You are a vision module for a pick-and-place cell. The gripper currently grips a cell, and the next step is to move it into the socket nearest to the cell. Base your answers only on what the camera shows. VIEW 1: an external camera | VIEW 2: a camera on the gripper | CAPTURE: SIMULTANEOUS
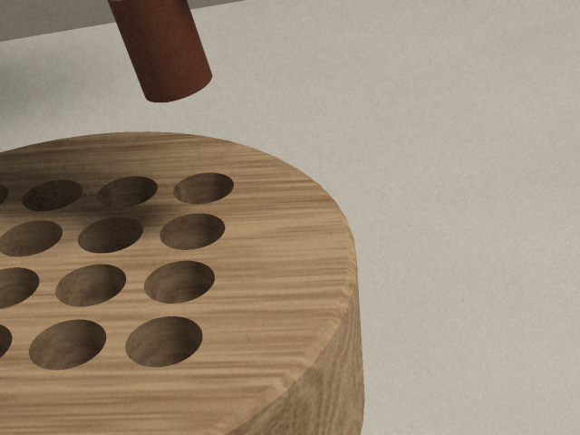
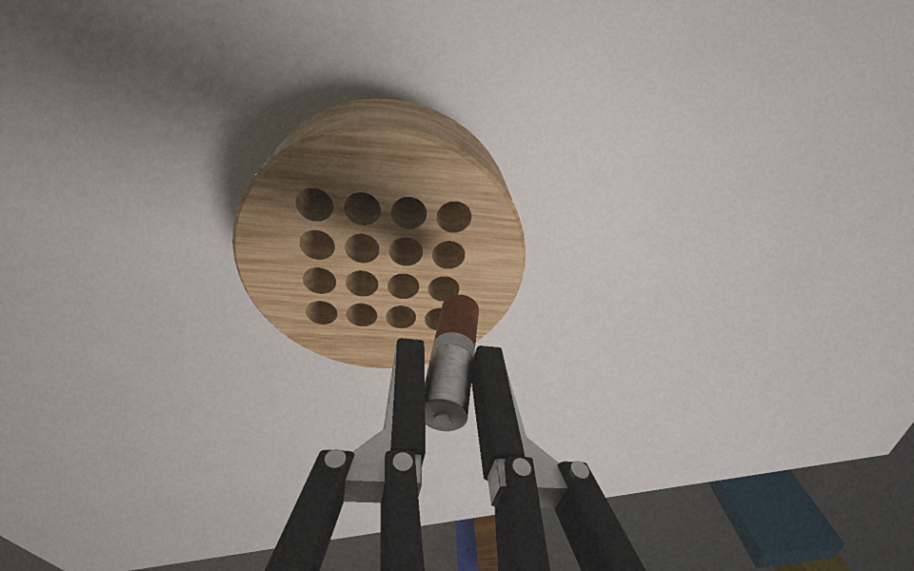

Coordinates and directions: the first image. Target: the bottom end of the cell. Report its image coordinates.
(179, 87)
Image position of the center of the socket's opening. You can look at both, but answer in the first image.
(192, 231)
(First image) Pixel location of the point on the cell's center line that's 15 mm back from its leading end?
(154, 18)
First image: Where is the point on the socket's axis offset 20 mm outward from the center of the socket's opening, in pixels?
(178, 152)
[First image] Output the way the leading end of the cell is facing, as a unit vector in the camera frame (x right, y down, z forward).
[0.26, 0.82, 0.51]
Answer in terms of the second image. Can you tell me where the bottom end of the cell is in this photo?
(460, 309)
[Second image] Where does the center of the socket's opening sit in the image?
(448, 255)
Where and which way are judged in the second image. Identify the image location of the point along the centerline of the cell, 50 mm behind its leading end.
(442, 416)
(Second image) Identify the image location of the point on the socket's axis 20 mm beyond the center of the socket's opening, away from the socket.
(451, 281)
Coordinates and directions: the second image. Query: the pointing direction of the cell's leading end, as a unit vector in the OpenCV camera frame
[0.11, -0.57, 0.82]
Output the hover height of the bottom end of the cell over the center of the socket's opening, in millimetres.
35.7 mm
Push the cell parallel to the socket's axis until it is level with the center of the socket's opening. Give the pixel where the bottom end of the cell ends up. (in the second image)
(454, 258)
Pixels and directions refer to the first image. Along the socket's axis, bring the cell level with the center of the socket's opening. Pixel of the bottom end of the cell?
(203, 233)
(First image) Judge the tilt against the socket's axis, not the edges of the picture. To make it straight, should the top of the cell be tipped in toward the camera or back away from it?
It should be tipped 3 degrees in toward the camera.
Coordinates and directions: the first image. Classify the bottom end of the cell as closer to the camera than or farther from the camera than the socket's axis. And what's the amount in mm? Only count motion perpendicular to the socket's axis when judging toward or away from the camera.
Closer, 1.8 mm
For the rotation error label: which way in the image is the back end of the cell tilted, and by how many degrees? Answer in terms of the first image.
Left, 10°
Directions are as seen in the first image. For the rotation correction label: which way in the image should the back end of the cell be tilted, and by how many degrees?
Right, 10°
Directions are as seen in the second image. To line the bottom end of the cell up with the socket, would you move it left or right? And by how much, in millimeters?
Left, 2.4 mm
